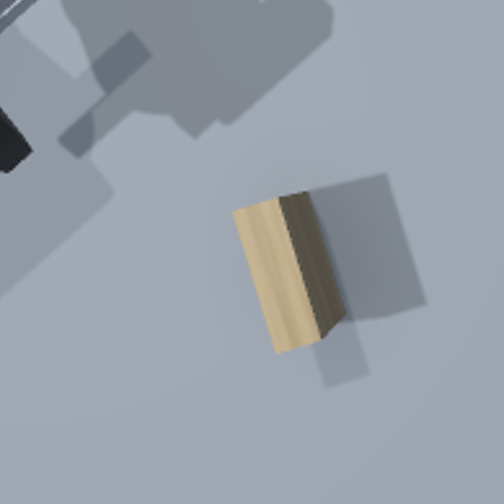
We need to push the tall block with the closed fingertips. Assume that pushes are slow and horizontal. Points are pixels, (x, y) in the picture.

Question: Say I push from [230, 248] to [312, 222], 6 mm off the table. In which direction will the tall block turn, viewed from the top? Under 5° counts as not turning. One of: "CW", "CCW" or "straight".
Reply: CW
